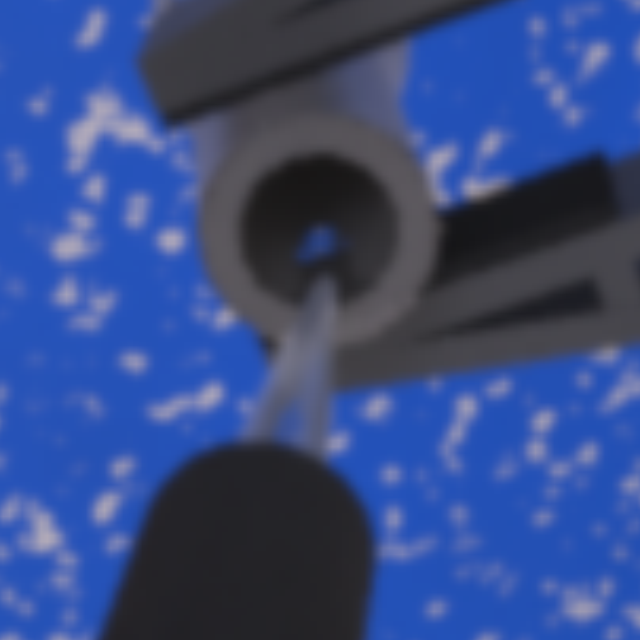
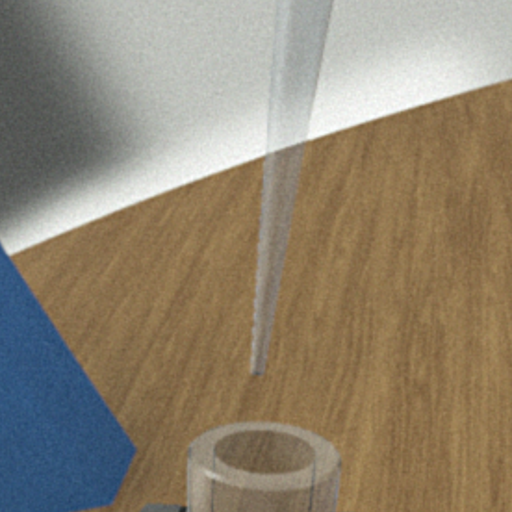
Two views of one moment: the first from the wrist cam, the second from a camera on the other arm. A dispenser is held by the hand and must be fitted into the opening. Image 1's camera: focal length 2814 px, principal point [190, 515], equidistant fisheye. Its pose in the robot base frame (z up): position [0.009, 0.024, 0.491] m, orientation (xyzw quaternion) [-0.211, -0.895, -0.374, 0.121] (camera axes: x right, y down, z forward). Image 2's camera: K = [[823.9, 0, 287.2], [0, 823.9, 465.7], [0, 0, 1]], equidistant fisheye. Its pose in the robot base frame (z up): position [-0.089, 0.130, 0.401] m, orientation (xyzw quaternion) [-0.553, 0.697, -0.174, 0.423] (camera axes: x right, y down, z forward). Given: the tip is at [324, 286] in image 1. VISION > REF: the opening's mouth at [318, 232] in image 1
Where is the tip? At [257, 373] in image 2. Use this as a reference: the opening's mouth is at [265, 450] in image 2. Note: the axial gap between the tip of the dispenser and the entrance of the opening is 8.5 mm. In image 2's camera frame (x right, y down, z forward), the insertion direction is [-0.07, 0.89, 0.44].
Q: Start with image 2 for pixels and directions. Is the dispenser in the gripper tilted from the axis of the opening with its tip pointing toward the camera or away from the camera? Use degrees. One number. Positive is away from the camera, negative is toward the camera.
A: -5.9
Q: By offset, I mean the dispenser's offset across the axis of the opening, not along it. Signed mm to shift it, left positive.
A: -1.4 mm
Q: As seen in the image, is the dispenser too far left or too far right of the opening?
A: Too far left
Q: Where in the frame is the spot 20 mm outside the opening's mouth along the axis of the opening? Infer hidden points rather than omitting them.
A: [278, 266]
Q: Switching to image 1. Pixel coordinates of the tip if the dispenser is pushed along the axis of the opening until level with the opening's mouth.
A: [318, 253]
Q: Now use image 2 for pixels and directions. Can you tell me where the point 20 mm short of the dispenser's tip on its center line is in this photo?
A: [281, 179]
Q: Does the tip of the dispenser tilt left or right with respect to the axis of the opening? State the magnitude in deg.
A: 3.1° left
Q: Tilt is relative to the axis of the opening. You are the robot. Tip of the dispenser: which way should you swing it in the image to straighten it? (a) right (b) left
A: a
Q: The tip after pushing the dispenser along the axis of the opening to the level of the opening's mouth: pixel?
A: [252, 447]
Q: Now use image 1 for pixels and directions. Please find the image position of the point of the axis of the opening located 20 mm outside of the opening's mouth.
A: [334, 313]
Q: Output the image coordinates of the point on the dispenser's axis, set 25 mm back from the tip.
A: [296, 399]
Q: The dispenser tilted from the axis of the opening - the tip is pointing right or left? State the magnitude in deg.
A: 6.6° right
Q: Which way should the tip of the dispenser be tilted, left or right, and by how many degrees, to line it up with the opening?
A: Left, 6.6 degrees
